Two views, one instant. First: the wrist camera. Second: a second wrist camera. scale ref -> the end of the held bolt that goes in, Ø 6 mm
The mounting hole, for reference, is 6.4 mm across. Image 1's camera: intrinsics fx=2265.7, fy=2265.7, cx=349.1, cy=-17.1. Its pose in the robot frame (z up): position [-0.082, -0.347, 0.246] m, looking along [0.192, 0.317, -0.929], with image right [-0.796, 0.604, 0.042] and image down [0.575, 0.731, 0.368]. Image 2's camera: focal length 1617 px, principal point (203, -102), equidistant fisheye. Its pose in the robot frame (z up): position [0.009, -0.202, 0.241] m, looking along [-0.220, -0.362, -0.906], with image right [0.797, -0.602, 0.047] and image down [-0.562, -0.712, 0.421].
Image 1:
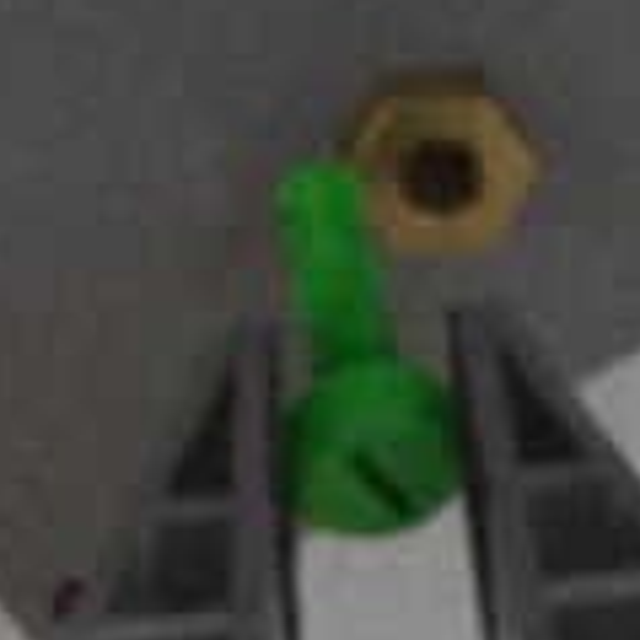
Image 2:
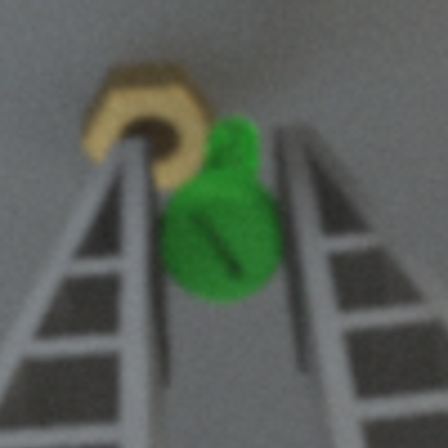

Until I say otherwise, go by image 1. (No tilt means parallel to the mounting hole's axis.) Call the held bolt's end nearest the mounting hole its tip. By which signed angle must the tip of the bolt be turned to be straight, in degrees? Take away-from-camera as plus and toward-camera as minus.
+14°
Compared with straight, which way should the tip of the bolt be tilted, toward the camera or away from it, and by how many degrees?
Away from the camera, 14°
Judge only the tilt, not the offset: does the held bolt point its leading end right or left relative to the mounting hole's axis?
left
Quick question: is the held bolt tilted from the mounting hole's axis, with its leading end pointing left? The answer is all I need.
yes
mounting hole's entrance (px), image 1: (439, 180)
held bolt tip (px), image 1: (319, 191)
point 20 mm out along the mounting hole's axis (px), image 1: (463, 317)
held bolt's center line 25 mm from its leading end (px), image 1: (372, 444)
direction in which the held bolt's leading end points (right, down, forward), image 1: [-0.15, -0.58, 0.80]
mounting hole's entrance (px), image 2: (149, 142)
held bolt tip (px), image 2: (233, 142)
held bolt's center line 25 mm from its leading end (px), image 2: (221, 233)
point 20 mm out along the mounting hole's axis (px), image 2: (153, 256)
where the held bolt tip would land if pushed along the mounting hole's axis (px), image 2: (232, 138)
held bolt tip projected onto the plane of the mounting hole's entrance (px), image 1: (319, 186)
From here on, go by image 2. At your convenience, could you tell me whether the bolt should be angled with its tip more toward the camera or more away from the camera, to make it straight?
Toward
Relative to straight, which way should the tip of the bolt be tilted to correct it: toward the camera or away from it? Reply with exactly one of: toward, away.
toward
